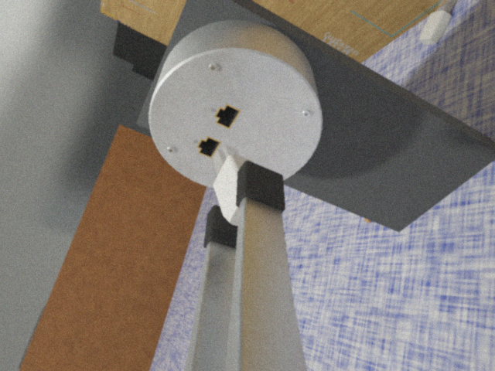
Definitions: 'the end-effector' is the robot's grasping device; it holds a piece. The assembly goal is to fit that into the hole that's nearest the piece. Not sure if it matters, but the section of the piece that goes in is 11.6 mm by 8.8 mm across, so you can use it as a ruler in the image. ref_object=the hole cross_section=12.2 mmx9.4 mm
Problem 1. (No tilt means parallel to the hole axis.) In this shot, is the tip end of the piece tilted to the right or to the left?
It's tilted to the left.
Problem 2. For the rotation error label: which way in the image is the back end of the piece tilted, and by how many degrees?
Right, 14°
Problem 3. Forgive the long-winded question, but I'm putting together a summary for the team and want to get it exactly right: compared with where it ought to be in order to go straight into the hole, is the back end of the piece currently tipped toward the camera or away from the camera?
Toward
